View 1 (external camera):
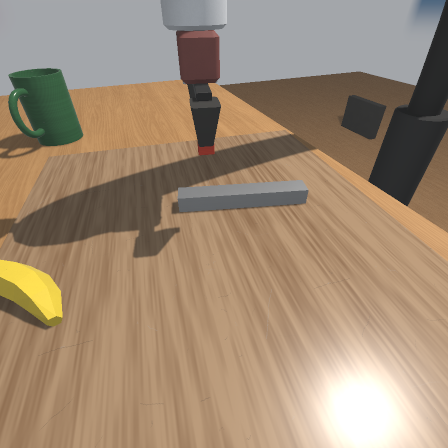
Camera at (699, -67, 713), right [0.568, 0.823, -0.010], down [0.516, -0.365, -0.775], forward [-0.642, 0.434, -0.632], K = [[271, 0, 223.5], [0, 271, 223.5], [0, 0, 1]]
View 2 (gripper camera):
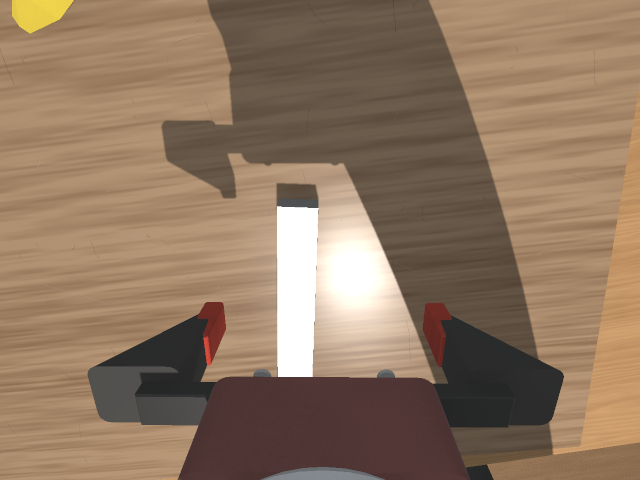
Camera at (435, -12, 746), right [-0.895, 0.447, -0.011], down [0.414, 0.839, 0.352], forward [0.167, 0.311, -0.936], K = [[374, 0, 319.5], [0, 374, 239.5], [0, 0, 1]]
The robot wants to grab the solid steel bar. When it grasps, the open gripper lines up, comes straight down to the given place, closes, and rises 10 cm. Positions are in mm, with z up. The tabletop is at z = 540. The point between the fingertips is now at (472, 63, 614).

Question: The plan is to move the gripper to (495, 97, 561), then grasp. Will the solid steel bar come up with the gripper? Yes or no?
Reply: No

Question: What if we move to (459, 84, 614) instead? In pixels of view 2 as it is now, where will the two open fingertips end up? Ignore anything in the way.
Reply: (278, 343) and (471, 344)

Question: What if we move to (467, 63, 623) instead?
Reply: (229, 324) and (440, 325)
